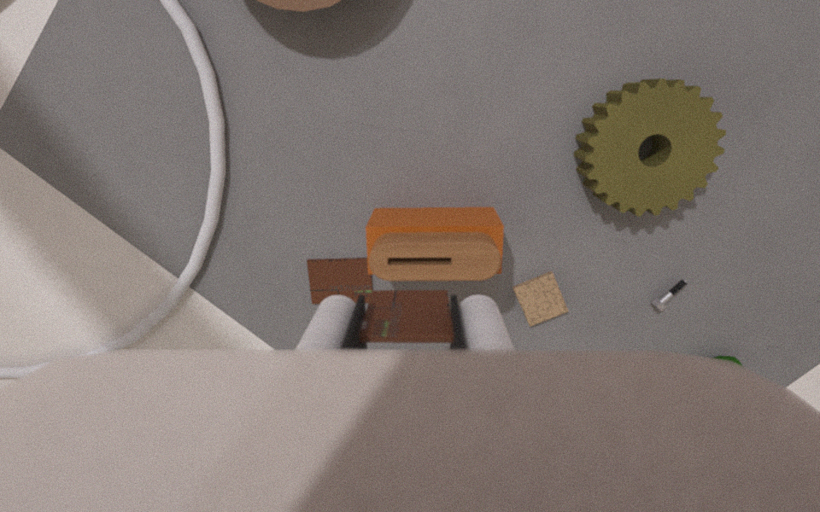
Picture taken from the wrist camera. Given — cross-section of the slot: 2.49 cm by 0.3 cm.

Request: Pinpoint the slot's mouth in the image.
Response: [419, 261]
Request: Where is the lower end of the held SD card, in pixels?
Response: [409, 293]
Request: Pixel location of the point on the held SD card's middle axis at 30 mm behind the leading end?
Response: [406, 335]
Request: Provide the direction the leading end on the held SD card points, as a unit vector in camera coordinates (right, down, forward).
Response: [0.03, -0.29, 0.96]
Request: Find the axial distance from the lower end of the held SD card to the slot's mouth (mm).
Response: 35.6 mm
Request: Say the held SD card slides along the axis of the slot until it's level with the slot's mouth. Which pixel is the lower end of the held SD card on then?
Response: [413, 255]
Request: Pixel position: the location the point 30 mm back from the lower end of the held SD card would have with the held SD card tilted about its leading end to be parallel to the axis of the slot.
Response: [404, 340]
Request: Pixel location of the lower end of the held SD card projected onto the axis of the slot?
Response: [416, 299]
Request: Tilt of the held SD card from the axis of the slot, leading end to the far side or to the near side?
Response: far side
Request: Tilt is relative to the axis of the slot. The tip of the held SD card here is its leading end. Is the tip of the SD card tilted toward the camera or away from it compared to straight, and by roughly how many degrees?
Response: Away from the camera, 3°
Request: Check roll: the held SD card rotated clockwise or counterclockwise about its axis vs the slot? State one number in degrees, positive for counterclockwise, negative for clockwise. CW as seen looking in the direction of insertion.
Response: 0
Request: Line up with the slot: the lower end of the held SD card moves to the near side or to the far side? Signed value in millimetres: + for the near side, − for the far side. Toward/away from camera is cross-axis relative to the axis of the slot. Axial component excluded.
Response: -2.2
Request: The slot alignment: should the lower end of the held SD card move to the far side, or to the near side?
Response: far side
